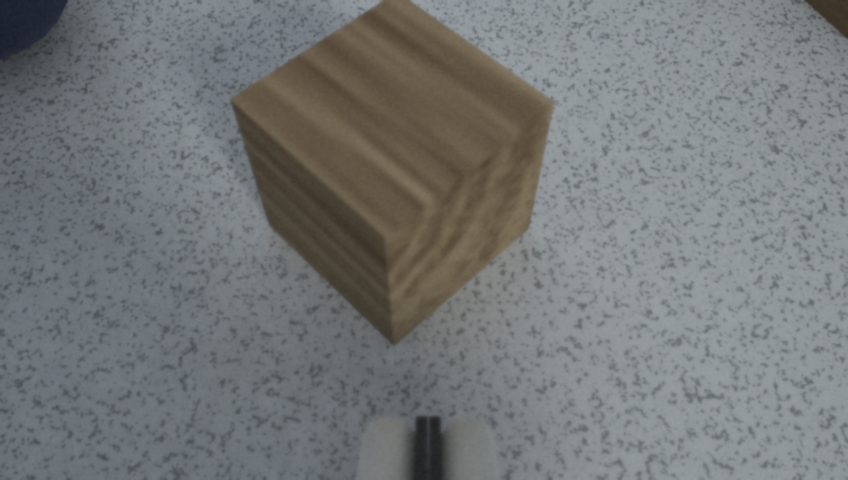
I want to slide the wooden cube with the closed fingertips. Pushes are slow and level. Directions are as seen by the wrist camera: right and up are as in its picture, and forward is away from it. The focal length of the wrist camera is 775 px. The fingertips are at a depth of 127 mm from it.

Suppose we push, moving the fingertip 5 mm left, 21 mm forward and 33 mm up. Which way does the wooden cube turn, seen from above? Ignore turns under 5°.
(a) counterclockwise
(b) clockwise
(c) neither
b
